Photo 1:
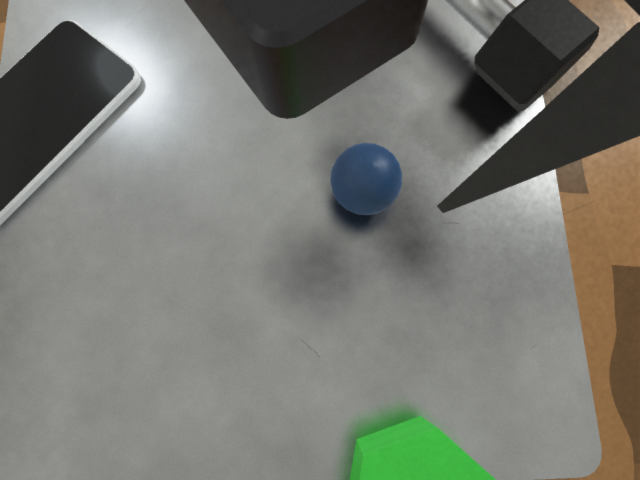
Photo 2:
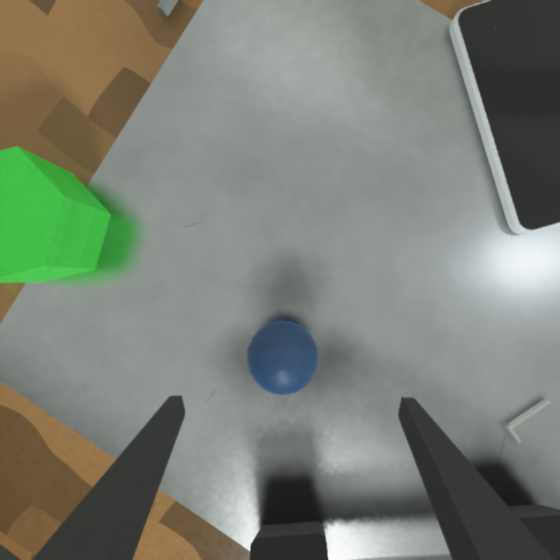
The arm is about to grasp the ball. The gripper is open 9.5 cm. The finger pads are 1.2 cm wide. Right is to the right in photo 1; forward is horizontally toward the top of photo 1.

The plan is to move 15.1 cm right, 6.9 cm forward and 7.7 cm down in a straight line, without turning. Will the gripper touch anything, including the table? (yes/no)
yes
